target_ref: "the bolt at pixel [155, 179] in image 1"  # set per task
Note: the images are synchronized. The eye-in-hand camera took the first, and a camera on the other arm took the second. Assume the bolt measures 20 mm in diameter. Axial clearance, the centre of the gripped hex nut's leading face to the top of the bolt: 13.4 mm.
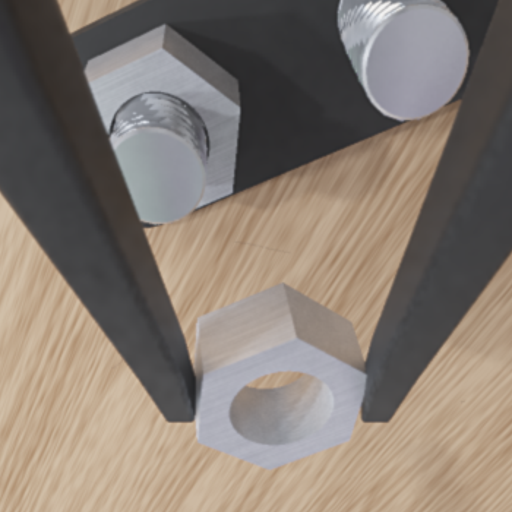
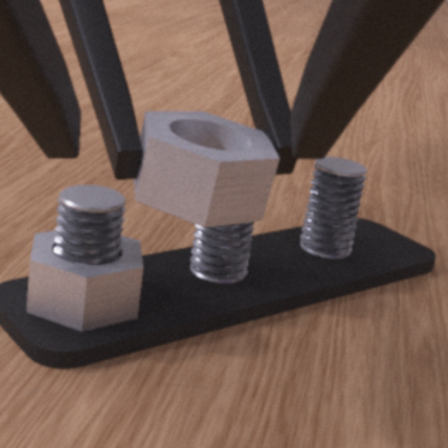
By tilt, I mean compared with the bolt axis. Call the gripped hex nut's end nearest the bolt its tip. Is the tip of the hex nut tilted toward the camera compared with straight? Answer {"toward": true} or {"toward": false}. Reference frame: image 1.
{"toward": true}
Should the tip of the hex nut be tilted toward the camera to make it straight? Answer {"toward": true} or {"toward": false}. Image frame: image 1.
{"toward": false}
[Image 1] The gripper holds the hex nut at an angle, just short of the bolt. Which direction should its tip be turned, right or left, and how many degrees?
Right, 4 degrees
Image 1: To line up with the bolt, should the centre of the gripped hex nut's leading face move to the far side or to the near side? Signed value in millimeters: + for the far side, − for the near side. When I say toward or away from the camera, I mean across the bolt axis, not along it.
-31.9
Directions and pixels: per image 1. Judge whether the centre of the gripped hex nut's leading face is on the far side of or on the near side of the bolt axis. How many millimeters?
31.9 mm to the far side
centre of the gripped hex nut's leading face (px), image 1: [270, 353]
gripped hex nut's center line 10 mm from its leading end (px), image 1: [276, 385]
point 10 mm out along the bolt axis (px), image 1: [152, 203]
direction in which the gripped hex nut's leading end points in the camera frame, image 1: [-0.16, -0.73, 0.66]
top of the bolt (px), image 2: [92, 195]
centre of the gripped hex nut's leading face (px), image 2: [196, 196]
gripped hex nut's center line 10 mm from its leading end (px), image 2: [204, 160]
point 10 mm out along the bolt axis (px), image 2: [95, 163]
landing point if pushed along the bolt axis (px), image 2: [189, 244]
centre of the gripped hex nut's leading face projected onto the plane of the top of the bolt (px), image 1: [266, 317]
